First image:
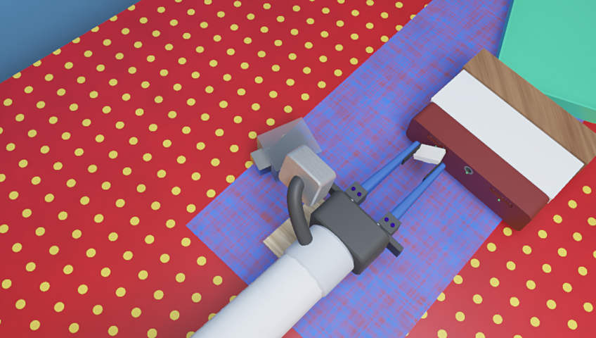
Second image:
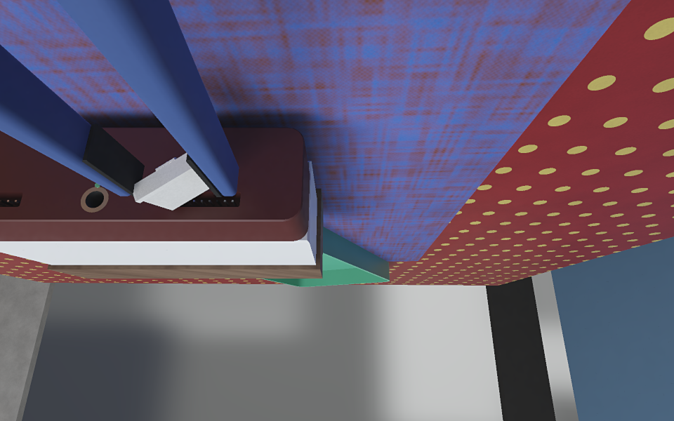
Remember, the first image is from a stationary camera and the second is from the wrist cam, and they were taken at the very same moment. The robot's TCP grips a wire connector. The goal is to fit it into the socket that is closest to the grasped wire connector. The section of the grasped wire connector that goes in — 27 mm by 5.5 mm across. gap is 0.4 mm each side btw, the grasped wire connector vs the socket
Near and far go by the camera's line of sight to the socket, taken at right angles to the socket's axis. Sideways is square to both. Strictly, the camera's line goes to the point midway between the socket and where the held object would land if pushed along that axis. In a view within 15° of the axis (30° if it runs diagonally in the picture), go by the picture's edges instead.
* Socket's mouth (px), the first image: x=437, y=143
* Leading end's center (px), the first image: x=433, y=148
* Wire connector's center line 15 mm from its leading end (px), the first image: x=427, y=158
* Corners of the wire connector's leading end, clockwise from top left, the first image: x=421, y=143, x=445, y=149, x=445, y=152, x=421, y=147
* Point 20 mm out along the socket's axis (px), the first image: x=425, y=155
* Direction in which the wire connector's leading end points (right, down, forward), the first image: [0.52, -0.70, 0.49]
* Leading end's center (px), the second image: x=199, y=187
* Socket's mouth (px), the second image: x=204, y=199
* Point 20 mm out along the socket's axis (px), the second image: x=183, y=178
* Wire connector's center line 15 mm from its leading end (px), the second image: x=173, y=175
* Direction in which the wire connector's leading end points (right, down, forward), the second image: [0.23, 0.21, 0.95]
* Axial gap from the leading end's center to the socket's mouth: 5.6 mm
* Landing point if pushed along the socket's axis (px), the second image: x=204, y=192
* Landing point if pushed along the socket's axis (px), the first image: x=436, y=145
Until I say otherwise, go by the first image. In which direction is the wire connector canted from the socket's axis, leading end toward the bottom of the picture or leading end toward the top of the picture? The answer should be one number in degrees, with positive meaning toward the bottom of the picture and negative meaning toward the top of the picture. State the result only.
-12
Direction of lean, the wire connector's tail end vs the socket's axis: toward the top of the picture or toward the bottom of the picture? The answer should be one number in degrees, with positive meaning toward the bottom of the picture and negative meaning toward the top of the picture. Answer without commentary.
12
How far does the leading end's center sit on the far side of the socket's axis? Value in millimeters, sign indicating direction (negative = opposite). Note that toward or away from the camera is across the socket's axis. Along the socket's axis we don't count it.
2.7
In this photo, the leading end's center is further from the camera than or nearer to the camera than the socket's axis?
Further
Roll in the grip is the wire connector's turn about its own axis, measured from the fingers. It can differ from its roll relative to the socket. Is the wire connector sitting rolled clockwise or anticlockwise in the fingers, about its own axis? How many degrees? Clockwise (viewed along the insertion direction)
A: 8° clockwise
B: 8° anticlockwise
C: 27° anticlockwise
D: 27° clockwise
C
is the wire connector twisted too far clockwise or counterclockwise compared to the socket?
counterclockwise
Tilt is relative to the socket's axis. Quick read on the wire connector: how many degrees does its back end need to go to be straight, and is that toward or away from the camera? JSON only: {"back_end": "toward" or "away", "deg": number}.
{"back_end": "away", "deg": 9}
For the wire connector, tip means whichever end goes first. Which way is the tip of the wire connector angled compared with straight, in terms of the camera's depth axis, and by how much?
Away from the camera, 9°
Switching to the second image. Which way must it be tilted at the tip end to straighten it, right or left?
left
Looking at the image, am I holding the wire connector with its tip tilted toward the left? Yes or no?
No
